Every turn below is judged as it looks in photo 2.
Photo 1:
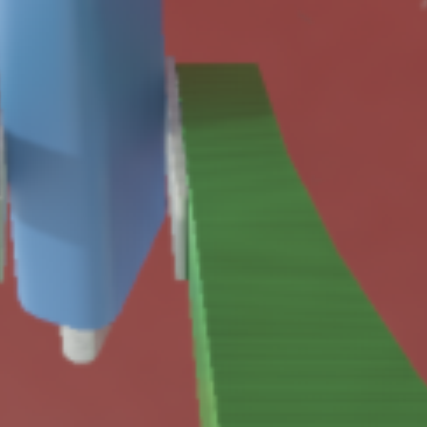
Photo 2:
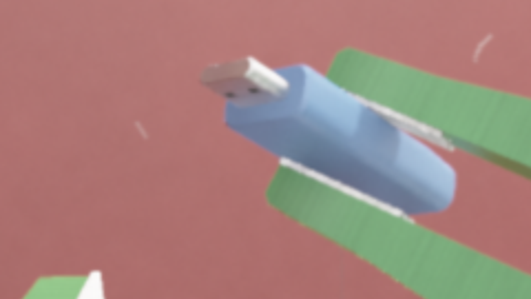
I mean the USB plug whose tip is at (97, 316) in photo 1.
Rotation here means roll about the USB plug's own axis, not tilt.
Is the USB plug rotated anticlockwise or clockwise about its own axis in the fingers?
anticlockwise
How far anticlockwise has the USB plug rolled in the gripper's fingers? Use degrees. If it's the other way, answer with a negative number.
23
